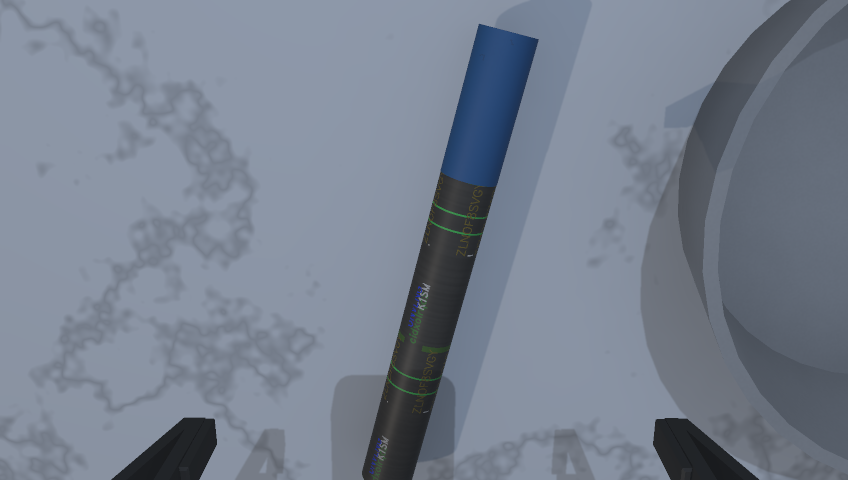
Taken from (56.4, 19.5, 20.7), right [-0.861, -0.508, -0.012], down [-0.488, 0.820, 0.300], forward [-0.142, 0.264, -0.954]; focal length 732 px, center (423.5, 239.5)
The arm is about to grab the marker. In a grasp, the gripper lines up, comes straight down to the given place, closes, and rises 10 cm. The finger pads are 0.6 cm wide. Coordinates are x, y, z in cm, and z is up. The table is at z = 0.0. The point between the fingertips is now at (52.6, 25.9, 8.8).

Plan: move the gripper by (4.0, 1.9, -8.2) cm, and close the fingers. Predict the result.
A finger hits the marker on the way in.

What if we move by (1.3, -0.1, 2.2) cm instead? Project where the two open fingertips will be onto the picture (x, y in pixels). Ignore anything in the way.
(106, 463) and (630, 464)

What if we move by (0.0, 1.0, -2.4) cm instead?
(226, 406) and (594, 407)
